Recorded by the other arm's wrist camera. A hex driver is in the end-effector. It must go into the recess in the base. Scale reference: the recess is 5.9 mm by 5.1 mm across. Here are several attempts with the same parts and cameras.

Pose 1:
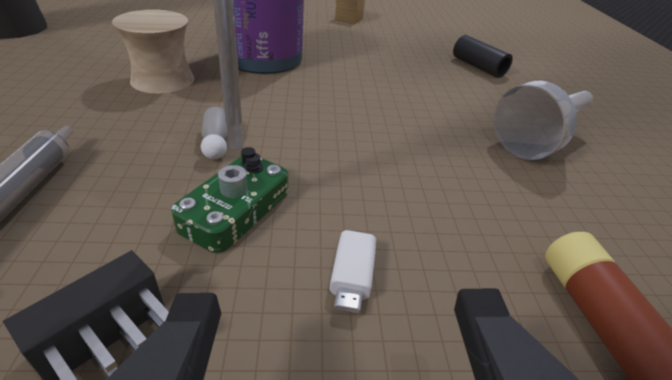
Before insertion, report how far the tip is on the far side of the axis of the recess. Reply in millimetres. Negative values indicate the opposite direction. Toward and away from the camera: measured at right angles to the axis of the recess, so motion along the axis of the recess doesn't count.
1.0
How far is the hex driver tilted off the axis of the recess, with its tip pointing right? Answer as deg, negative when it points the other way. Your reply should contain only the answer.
0
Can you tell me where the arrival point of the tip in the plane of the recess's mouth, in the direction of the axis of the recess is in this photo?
x=238, y=171

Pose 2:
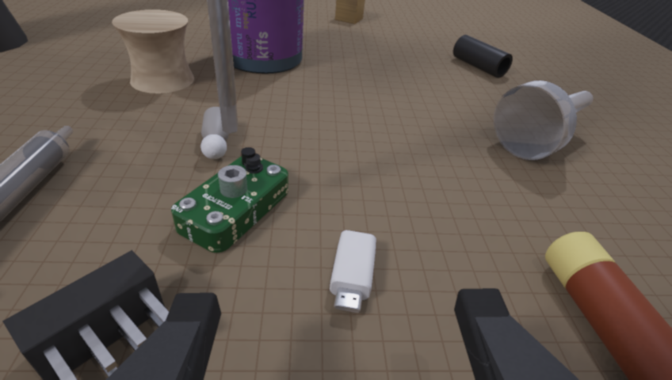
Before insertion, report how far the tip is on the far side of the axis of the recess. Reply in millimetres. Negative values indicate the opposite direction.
-2.8
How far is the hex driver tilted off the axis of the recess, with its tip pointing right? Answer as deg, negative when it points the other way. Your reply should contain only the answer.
0
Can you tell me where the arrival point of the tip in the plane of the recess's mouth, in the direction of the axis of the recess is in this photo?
x=235, y=177

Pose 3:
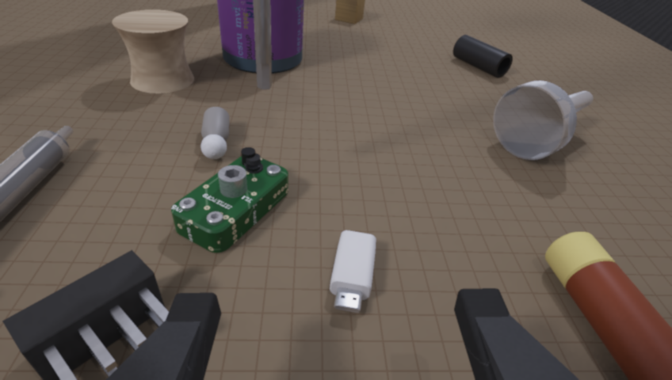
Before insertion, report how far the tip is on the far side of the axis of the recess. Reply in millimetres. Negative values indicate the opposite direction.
17.9
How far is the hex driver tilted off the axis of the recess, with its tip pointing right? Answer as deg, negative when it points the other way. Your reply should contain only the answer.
0
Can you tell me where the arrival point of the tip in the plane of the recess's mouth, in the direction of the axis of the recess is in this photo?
x=266, y=144

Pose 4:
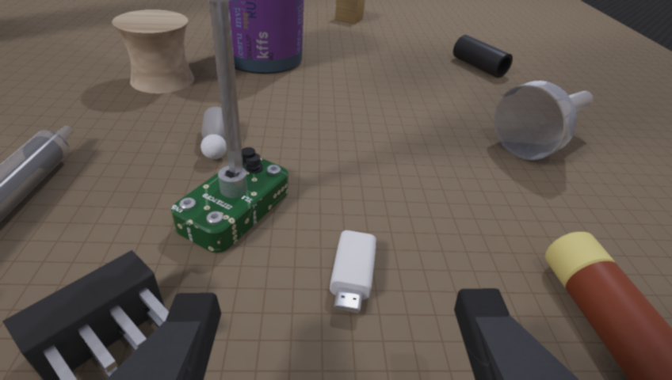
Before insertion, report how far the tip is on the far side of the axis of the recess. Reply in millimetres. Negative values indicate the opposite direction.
1.8
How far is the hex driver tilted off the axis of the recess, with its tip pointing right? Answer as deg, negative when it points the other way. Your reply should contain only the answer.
1
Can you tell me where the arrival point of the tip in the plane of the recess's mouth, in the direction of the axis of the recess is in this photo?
x=236, y=170

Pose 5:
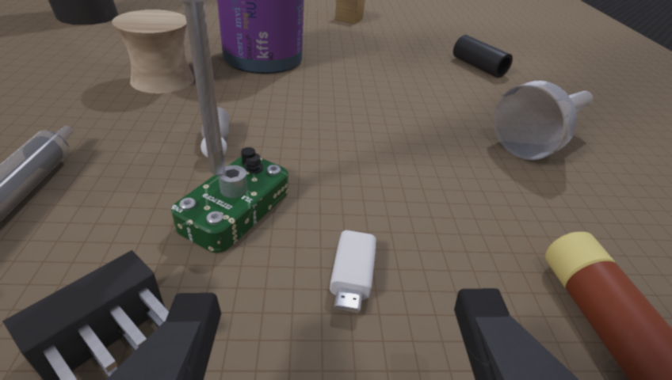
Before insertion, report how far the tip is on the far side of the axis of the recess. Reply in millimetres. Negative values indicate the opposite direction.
1.5
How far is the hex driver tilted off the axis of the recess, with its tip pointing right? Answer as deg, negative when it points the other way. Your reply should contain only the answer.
1
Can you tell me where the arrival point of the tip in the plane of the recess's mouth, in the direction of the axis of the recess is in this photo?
x=218, y=172
